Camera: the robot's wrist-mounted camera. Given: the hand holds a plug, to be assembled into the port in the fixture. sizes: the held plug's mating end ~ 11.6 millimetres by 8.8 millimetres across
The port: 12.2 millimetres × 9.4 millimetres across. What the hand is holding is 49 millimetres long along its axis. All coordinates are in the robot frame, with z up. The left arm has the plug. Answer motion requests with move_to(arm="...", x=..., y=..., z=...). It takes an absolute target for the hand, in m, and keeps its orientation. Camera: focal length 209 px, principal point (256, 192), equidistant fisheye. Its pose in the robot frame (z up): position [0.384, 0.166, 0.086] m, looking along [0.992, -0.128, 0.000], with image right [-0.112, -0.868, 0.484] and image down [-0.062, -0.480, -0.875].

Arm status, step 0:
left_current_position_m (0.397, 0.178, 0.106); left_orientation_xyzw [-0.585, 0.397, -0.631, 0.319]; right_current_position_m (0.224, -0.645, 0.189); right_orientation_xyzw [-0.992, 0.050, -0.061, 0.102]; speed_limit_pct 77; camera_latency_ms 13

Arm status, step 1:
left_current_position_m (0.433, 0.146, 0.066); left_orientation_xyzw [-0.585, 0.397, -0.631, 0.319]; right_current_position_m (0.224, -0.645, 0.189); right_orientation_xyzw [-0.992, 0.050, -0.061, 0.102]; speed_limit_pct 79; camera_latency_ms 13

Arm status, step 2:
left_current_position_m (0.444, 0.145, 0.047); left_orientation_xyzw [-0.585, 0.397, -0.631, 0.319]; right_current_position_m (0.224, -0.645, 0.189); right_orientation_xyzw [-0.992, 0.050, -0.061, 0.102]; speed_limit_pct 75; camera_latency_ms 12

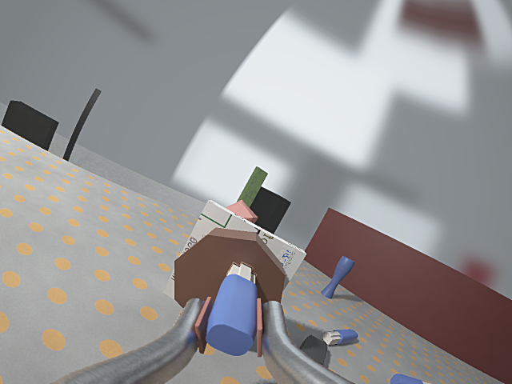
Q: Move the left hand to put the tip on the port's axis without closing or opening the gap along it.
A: move_to(arm="left", x=0.444, y=0.145, z=0.047)
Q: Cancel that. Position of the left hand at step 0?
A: (0.397, 0.178, 0.106)
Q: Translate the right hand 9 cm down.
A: move_to(arm="right", x=0.224, y=-0.645, z=0.099)
